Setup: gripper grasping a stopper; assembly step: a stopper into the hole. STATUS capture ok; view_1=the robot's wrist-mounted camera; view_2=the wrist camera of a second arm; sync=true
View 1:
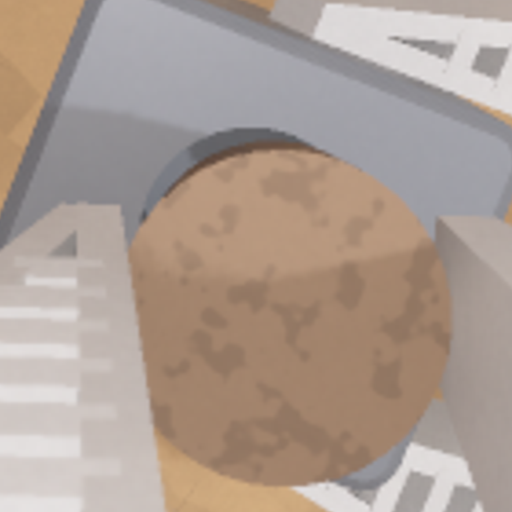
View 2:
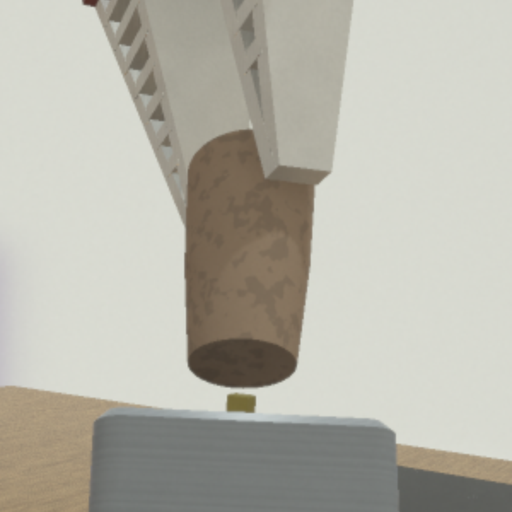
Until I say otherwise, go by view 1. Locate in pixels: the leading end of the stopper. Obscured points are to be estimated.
(266, 245)
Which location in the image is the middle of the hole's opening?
(250, 238)
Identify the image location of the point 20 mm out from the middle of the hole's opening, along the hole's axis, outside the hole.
(266, 282)
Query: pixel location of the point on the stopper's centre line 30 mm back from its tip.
(277, 298)
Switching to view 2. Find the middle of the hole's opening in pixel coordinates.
(226, 456)
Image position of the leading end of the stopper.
(241, 365)
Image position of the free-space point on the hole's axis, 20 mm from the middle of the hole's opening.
(227, 342)
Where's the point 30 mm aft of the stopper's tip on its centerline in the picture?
(249, 215)
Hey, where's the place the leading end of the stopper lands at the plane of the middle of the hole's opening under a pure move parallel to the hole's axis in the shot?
(240, 458)
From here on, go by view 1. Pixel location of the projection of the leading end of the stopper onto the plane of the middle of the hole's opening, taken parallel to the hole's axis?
(253, 213)
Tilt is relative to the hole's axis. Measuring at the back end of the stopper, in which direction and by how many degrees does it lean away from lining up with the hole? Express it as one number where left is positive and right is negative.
+3°
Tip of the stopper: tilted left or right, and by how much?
Right by 3°
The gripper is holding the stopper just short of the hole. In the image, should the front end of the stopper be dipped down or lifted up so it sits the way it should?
up
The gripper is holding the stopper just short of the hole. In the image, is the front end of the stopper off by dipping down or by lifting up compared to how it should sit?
down
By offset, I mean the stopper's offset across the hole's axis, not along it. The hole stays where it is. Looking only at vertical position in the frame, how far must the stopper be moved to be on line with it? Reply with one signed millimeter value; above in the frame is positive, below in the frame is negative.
-2.6 mm
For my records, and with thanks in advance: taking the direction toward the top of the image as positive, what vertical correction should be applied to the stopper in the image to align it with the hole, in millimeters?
-2.6 mm
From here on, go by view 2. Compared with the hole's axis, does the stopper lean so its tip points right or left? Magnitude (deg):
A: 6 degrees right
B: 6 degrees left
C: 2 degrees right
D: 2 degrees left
D
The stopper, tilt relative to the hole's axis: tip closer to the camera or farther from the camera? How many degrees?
Closer, 5 degrees
